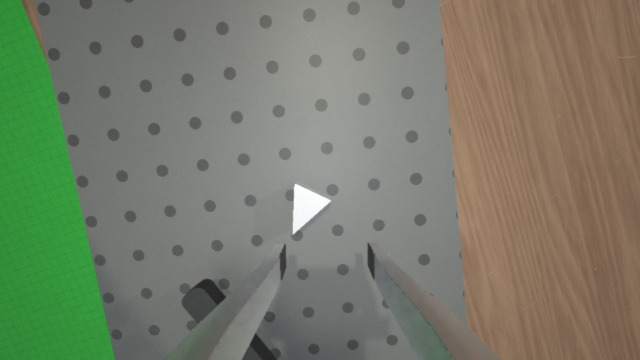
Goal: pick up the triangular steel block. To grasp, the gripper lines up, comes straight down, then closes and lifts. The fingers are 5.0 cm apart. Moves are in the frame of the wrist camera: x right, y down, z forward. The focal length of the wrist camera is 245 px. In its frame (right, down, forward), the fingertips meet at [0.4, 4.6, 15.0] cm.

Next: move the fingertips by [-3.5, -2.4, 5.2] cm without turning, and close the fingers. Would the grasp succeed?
No.

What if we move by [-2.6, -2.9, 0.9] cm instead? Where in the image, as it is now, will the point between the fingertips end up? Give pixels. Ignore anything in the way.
[285, 206]

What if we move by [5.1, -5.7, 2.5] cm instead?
[396, 164]
